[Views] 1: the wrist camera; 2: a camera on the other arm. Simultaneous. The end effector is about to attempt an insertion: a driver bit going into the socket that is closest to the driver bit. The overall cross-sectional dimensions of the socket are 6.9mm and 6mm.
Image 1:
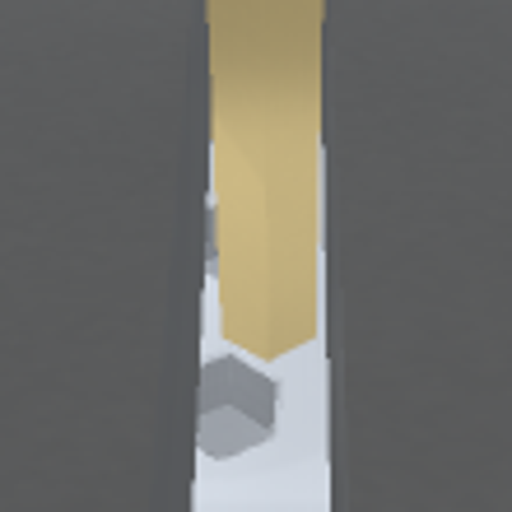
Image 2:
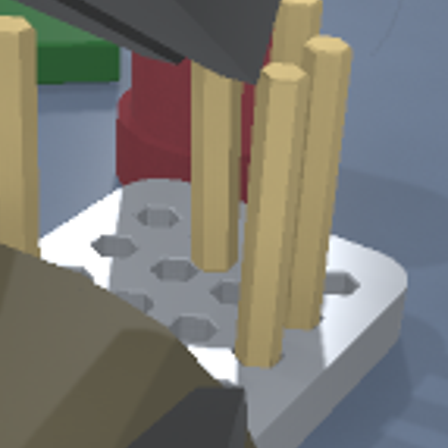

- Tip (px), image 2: [214, 263]
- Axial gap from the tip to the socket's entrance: 10.8 mm
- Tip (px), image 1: [269, 315]
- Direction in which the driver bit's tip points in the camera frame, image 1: [-0.04, 0.54, 0.84]
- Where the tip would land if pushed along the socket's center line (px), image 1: [263, 396]
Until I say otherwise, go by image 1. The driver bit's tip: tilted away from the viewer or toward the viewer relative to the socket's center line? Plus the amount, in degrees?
2° away
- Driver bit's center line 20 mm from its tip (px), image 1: [267, 149]
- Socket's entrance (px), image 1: [225, 402]
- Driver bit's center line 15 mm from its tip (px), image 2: [215, 161]
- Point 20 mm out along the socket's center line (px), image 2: [200, 197]
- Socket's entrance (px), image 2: [193, 327]
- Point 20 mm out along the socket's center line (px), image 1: [232, 244]
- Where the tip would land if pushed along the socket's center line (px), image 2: [209, 330]
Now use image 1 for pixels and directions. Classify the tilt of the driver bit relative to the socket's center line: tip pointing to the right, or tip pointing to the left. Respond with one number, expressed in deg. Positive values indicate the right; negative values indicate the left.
2
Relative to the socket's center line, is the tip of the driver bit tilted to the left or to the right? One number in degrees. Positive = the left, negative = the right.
-2
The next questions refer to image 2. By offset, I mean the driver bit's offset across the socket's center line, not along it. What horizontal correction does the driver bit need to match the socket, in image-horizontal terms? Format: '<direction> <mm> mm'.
left 2.3 mm
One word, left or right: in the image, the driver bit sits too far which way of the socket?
right
